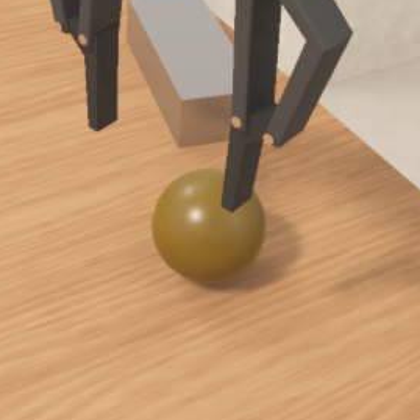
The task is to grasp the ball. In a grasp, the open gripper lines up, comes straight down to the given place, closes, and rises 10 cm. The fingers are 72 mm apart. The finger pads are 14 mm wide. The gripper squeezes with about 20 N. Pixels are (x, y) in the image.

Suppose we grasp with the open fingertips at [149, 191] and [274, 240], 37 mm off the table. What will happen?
It's held firmly, and lifts cleanly.
